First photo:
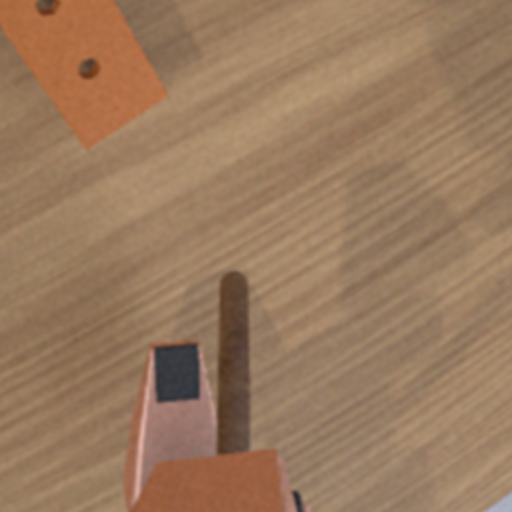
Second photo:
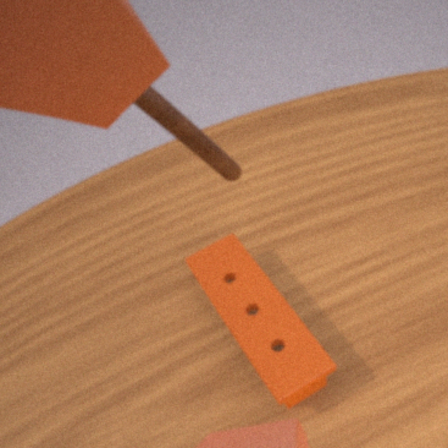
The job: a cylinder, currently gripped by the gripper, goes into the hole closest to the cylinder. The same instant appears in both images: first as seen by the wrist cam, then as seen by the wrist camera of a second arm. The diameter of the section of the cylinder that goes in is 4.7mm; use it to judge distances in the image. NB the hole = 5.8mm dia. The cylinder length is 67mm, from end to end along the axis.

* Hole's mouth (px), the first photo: (89, 69)
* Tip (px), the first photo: (234, 274)
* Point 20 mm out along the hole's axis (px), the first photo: (113, 103)
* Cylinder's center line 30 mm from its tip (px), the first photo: (233, 440)
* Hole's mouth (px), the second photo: (277, 345)
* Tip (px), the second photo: (237, 176)
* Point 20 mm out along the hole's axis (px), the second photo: (271, 318)
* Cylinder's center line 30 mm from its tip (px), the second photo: (152, 103)
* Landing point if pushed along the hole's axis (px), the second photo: (276, 345)
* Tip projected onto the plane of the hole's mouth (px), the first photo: (87, 69)
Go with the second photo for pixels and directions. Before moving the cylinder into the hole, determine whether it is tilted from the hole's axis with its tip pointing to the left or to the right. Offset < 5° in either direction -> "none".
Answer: Right
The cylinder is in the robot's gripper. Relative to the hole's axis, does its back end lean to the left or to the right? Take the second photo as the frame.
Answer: Left
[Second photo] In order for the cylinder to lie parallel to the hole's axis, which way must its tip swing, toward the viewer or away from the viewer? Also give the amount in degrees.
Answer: Toward, 7.2°
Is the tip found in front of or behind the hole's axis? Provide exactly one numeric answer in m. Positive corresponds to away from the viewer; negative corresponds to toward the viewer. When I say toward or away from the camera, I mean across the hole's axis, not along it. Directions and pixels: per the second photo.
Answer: +0.0001
